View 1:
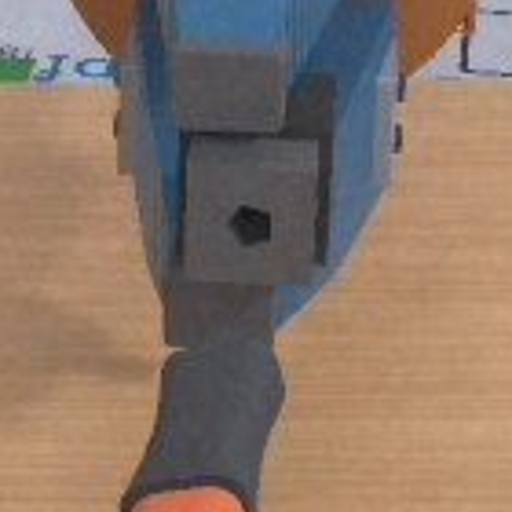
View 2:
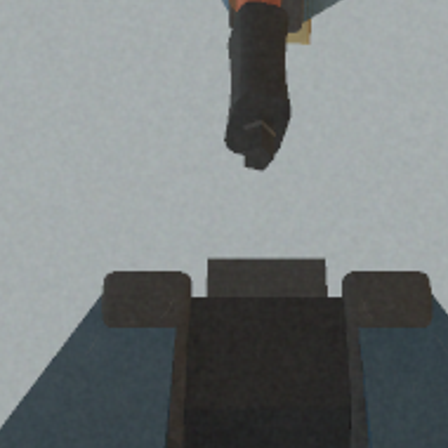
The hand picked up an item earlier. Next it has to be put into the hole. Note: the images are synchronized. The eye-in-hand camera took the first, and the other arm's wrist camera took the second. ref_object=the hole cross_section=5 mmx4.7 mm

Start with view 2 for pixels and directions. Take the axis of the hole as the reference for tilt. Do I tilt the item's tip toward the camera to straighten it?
Yes.
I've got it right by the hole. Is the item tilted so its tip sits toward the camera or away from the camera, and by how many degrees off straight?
Tip away from the camera, 3.3°
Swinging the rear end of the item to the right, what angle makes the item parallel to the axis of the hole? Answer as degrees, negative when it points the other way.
-0.1
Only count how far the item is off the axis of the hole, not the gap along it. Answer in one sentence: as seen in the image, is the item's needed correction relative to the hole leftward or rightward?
Its needed correction is rightward.
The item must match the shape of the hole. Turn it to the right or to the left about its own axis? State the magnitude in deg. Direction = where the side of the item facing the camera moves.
left, 15.1 degrees
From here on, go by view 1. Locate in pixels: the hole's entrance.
[249, 226]
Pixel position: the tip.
[232, 345]
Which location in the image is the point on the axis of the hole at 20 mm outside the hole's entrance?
[237, 316]
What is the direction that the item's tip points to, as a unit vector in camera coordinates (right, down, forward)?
[0.15, -0.37, 0.92]
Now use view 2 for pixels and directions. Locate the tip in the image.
[257, 159]
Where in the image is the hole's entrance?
[266, 303]
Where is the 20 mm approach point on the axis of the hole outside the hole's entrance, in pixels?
[265, 195]
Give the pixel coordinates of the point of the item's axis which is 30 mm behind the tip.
[258, 30]
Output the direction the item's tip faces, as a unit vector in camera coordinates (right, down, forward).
[0.00, 0.54, -0.84]
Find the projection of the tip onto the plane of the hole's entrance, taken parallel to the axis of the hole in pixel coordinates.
[257, 303]
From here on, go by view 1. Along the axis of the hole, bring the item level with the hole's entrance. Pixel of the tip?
[249, 217]
